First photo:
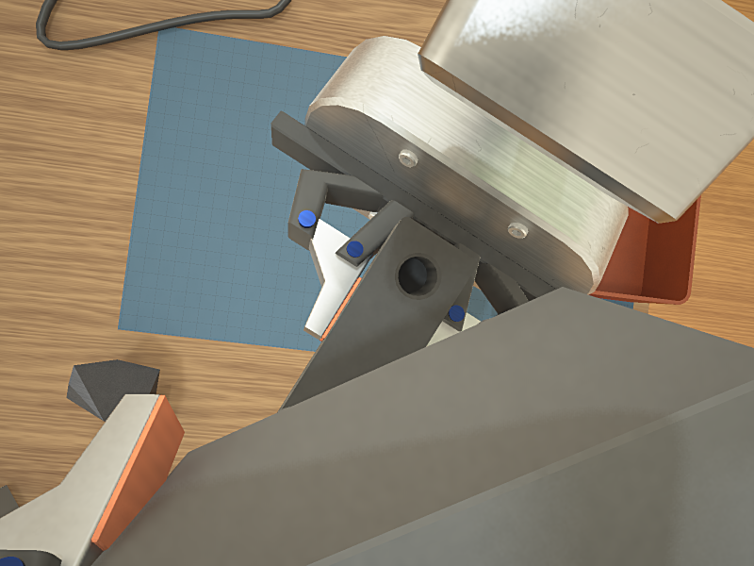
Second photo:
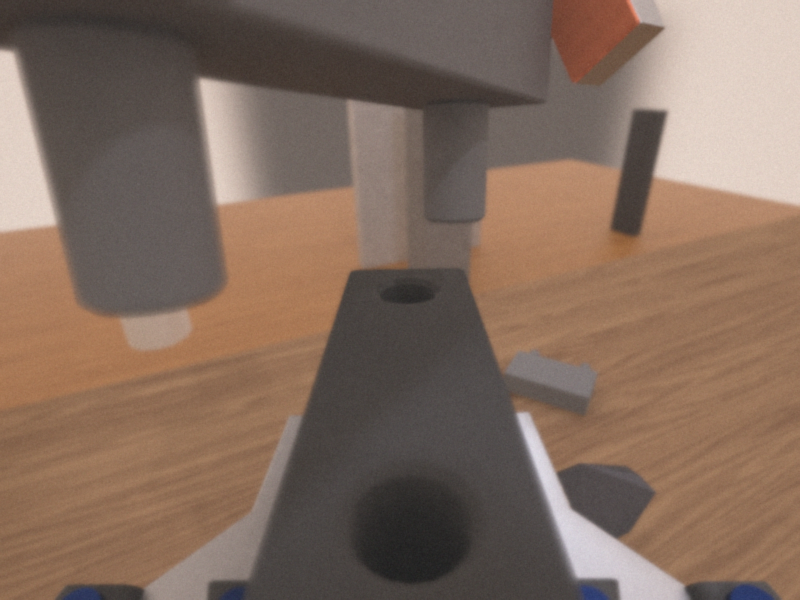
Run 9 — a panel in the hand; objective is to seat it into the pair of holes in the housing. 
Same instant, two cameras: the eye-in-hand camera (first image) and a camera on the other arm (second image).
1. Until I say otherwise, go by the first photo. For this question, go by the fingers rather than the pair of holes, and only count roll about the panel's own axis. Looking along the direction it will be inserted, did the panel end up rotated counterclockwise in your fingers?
Yes
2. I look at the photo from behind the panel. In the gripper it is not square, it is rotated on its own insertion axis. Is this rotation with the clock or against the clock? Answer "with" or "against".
against
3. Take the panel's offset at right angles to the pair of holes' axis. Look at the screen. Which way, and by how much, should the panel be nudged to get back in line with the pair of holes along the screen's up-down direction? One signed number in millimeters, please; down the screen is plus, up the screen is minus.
-2.8 mm
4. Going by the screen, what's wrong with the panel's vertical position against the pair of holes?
It's low
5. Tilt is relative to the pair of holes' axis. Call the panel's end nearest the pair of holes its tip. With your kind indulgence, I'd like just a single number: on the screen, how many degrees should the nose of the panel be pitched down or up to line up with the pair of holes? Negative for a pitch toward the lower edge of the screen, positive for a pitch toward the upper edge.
-5°
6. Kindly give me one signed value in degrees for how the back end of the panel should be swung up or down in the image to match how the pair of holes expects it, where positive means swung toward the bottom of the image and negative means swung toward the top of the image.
-5°
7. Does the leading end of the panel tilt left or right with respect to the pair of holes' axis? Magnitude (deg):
Right, 3 degrees
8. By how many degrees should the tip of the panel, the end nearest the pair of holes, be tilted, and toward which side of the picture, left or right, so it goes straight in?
3° to the left
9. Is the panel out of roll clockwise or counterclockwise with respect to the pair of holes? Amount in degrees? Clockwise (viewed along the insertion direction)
Clockwise, 33 degrees
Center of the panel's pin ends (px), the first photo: [390, 383]
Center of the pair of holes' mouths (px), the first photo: [368, 355]
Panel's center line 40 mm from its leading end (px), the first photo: [399, 520]
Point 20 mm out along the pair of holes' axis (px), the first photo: [371, 377]
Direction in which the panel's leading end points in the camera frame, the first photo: [0.01, -0.13, 0.99]
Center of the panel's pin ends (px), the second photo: [360, 244]
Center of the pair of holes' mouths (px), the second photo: [408, 360]
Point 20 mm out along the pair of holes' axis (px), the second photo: [405, 189]
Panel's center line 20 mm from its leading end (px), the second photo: [349, 32]
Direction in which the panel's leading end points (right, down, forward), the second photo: [0.02, 0.95, 0.30]
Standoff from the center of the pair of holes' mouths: 14.2 mm
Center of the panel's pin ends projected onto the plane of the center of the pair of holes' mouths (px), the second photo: [366, 360]
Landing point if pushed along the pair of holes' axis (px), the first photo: [385, 367]
